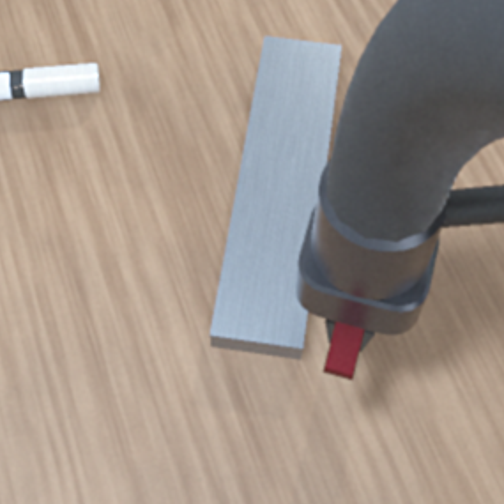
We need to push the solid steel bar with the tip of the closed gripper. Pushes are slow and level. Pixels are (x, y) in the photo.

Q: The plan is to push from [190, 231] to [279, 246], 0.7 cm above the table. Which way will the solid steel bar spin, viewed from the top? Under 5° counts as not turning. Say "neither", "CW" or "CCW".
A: CCW
